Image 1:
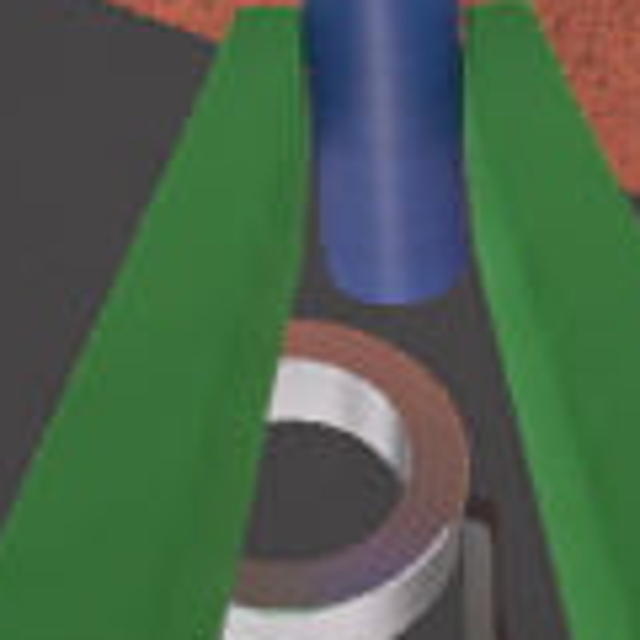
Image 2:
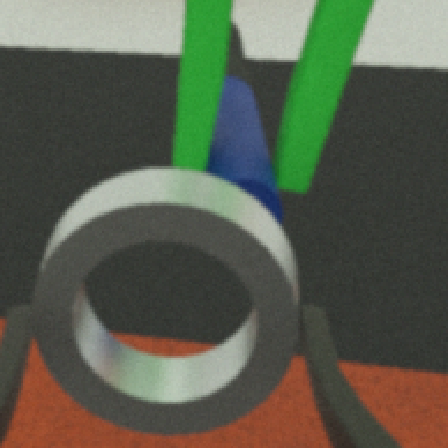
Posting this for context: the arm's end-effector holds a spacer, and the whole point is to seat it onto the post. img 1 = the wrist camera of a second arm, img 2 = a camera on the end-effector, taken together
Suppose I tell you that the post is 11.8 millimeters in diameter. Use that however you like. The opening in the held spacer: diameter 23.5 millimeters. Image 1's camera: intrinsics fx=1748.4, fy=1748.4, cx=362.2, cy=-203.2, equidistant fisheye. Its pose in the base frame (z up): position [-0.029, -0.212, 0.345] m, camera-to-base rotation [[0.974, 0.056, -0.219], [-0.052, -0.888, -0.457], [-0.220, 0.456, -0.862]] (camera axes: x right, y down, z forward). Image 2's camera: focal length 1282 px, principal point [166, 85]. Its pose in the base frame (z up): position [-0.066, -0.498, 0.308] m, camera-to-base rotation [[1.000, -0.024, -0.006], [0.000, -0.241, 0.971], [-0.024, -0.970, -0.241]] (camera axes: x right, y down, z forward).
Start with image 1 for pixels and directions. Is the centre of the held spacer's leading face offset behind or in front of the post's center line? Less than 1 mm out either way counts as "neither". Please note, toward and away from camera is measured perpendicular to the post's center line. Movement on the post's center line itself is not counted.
Behind

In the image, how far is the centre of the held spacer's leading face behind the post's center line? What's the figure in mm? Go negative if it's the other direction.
+2.8

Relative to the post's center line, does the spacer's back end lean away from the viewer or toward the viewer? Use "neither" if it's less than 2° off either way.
Away

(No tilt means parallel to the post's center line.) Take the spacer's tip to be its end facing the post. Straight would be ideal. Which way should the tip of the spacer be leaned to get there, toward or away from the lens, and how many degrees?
Away from the lens, 7.1°

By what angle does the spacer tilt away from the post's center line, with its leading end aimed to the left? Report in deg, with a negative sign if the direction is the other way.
-2.5
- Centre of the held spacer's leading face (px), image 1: [285, 457]
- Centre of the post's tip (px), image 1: [396, 255]
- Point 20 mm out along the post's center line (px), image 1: [406, 415]
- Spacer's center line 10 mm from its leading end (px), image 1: [289, 512]
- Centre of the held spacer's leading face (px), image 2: [170, 282]
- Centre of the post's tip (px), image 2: [244, 214]
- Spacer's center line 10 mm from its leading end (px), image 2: [164, 321]
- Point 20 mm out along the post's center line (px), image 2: [253, 264]
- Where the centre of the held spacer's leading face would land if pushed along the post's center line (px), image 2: [169, 211]
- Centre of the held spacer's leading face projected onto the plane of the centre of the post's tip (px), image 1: [258, 245]
